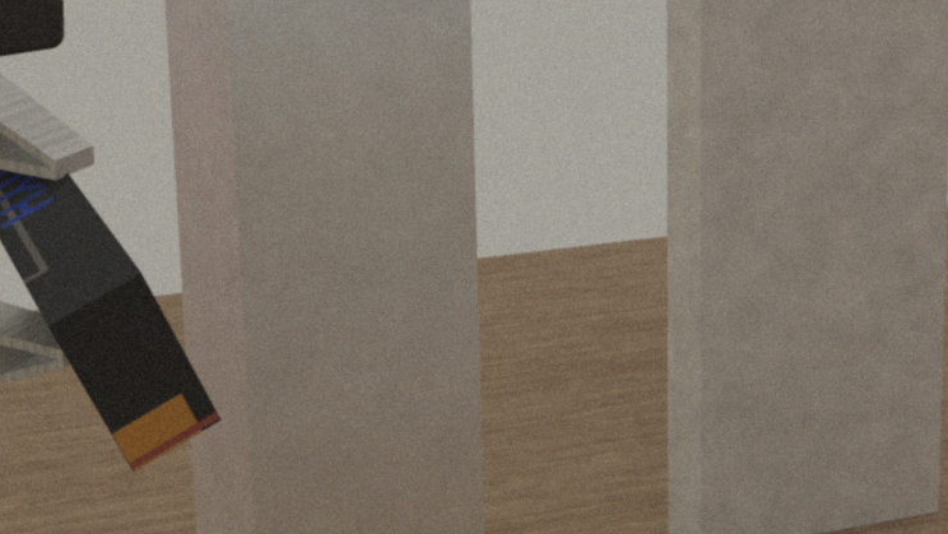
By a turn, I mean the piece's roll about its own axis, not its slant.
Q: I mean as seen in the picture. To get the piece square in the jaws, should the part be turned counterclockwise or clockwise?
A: clockwise
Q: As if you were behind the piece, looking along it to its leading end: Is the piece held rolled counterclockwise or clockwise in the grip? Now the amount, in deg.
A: clockwise, 25°
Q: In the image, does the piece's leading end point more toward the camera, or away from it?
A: toward
